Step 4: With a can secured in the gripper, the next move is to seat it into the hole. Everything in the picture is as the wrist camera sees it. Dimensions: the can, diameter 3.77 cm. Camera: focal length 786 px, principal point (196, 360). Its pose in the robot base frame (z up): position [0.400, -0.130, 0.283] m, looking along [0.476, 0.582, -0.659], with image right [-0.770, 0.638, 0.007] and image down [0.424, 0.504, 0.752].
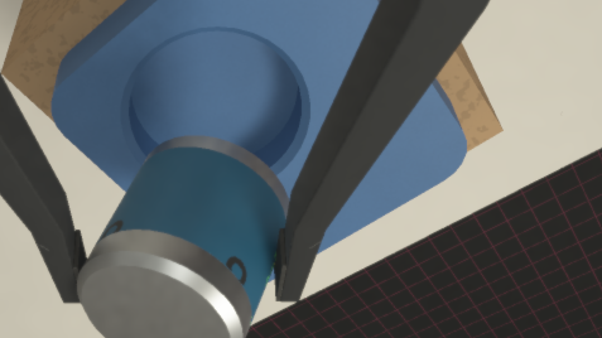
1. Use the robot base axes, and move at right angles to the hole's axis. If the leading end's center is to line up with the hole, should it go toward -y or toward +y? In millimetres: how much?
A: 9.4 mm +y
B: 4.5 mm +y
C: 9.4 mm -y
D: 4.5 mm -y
D
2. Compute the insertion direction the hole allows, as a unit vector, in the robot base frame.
[0.00, 0.00, -1.00]
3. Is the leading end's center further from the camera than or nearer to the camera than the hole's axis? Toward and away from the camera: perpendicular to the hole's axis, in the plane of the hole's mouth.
further
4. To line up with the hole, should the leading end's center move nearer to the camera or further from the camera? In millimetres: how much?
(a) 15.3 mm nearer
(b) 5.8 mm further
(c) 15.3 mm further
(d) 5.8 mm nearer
d
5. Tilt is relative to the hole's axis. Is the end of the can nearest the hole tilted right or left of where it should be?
right
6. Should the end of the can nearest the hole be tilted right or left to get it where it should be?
left
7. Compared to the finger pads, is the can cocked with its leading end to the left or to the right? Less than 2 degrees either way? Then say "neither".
right
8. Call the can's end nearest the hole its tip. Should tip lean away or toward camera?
away
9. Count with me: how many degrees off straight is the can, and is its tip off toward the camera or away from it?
5 degrees, toward the camera.
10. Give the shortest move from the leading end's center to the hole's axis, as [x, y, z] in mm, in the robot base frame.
[-3.7, -4.5, 0.0]
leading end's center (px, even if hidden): (217, 196)
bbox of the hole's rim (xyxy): [128, 35, 302, 190]
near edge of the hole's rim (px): (212, 35)
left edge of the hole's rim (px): (129, 123)
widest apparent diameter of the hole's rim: 174 px
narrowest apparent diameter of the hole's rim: 154 px
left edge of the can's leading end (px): (151, 182)
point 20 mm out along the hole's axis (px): (217, 165)
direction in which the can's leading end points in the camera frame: [0.34, -0.77, 0.54]
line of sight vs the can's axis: 46 degrees
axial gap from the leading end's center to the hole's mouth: 23.8 mm
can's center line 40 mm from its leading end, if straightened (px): (221, 315)
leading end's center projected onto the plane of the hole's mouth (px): (214, 139)
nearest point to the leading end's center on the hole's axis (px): (217, 175)
